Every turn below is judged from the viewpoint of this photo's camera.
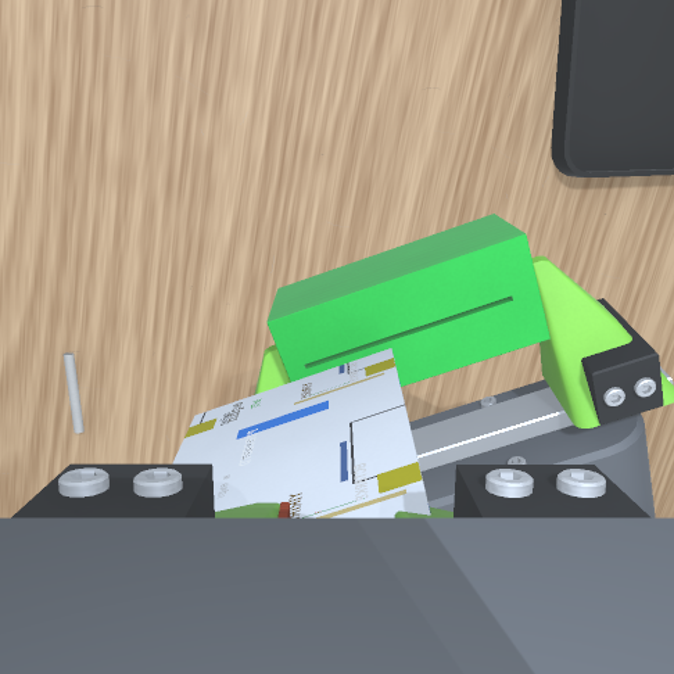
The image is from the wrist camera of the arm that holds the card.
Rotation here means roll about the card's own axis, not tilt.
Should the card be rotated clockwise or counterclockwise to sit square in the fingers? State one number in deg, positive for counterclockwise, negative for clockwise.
-20

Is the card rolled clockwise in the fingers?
No
